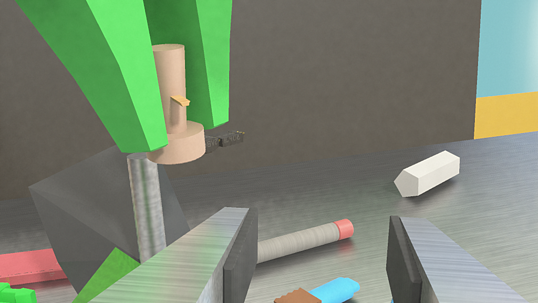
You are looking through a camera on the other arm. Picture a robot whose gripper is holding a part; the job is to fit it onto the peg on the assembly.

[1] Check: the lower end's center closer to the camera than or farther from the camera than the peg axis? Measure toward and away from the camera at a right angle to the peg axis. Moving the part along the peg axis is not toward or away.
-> closer

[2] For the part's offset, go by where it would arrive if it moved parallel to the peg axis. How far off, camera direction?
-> 8 mm too close to the camera.

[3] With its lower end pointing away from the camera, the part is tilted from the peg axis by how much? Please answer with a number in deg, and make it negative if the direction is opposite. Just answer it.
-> 7

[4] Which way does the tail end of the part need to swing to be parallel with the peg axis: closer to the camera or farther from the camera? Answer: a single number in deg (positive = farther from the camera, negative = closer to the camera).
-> 7

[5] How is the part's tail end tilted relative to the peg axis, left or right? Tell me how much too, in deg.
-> left, 1°

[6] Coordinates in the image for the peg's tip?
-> (141, 155)

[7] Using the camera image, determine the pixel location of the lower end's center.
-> (176, 153)

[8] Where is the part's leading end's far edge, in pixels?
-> (174, 143)

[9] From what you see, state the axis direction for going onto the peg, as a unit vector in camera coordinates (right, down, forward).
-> [0.05, 0.96, 0.26]

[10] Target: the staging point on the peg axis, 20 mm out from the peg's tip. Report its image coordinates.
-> (134, 97)

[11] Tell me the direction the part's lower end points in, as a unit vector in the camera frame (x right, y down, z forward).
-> [0.04, 0.93, 0.37]

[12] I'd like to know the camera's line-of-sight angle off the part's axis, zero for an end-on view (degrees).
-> 69°

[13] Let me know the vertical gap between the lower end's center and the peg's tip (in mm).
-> 2 mm

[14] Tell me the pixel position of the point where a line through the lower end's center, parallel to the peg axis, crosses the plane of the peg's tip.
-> (176, 157)
